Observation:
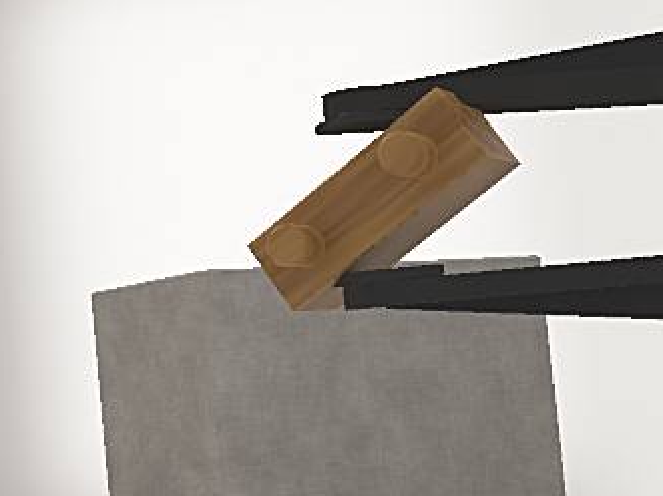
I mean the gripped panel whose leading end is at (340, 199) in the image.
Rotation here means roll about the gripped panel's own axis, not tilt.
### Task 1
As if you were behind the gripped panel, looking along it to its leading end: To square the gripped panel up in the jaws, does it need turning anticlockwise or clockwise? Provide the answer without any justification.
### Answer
anticlockwise
